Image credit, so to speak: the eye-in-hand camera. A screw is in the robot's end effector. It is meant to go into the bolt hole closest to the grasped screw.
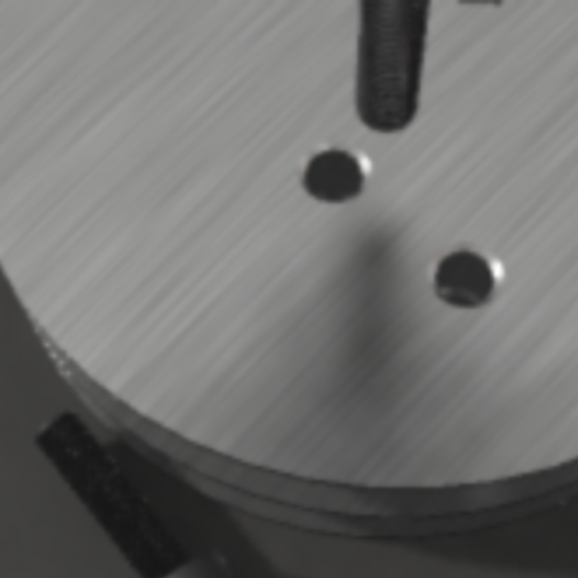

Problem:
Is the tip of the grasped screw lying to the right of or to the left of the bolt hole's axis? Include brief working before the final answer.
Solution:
Tip at (386, 108), bolt hole at (334, 171)
Gap along the axis ≈ 20.9 mm
Pushed straight in, it lands at (379, 179)
Its miss has a component of 45.5 px to the right
Scale that way ≈ 7.19 px/mm
Offset = 45.5 / 7.19 = 6.3 mm
Answer: right
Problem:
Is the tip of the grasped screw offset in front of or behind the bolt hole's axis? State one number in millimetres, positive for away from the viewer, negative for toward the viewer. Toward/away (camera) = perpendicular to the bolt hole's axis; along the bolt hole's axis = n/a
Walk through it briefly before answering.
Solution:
Tip at (386, 108), bolt hole at (334, 171)
Gap along the axis ≈ 20.9 mm
Pushed straight in, it lands at (379, 179)
Its miss has a component of 5.0 px toward the viewer
Scale that way ≈ 6.19 px/mm
Offset = 5.0 / 6.19 = 0.8 mm
Answer: -0.8
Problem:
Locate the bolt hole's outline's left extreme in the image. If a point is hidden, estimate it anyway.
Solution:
(304, 170)
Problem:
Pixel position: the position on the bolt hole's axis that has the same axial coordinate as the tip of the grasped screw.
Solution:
(336, 100)
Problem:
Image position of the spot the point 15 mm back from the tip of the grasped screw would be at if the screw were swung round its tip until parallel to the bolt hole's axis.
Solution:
(391, 48)
